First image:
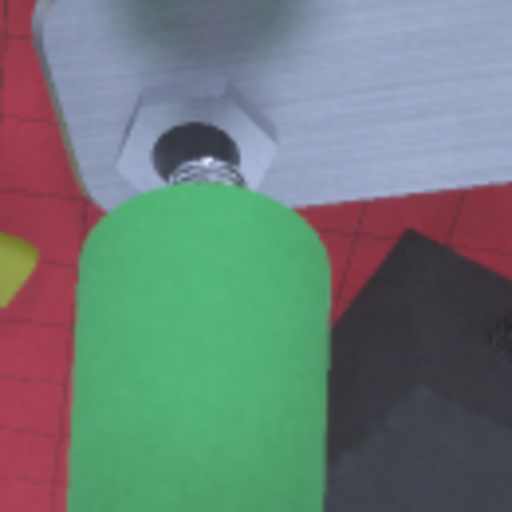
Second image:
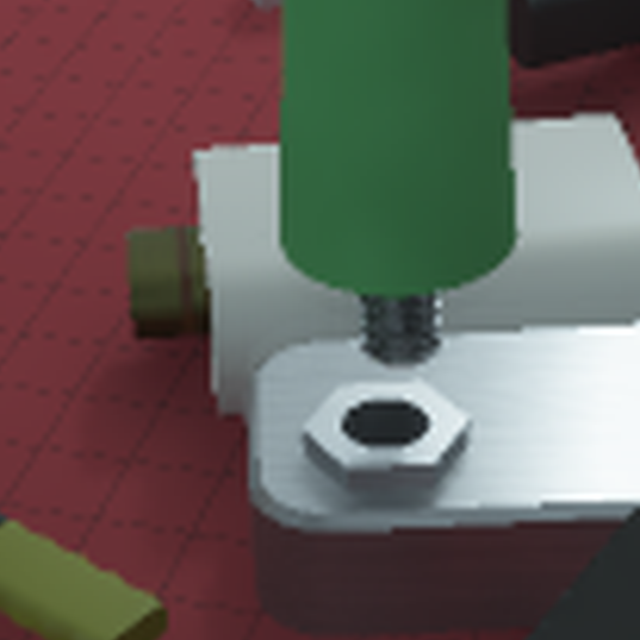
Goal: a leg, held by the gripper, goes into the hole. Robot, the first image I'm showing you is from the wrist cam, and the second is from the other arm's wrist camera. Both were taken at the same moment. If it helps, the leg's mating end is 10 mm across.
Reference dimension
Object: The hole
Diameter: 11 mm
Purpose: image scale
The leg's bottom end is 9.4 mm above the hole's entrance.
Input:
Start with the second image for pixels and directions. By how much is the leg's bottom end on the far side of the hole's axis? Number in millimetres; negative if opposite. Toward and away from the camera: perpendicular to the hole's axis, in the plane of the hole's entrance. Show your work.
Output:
The second image: leading end at [400, 346], hole at [385, 423]
The first image: leading end at [207, 189], hole at [195, 158]
Let g be the gap along the axis, d the offset away from the second image's camera, and s the offset to the right in the second image
s ≈ 2.0 mm
In the second image it looks 9.2 mm out along the axis: 0.82 g + 0.57 d = 9.2
In the first image it looks 3.6 mm out along the axis: 0.62 g - 0.77 d - 0.12 s = 3.6
Solving: g = 9.4 mm, d = 2.6 mm
=> +2.6

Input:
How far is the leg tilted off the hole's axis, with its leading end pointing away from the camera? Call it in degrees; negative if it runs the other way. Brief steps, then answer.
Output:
If it were straight, the leg would be seen about 57° from end-on
It's seen about 57° from end-on
Its rear end leans 57 - 57 = 0°
=> 0
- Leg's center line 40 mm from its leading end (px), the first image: [196, 449]
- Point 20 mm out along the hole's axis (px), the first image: [190, 267]
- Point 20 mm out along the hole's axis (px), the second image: [382, 282]
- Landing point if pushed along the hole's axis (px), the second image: [401, 411]
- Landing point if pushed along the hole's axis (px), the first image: [209, 140]

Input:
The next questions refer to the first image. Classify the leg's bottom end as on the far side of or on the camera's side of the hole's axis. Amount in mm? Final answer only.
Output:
Camera's side, 2.8 mm
